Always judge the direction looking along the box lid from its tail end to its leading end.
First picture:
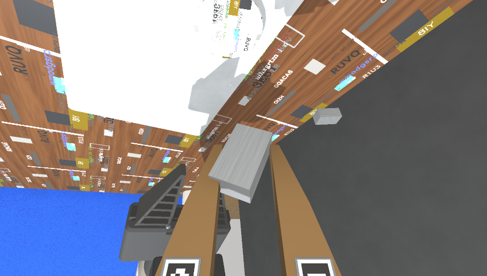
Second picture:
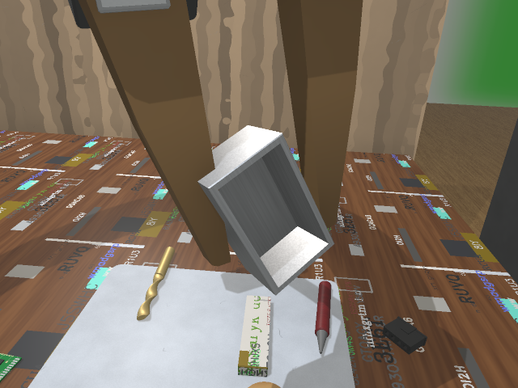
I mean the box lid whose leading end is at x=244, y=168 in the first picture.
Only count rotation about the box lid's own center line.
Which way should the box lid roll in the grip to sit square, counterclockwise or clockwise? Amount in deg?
Counterclockwise, 22°
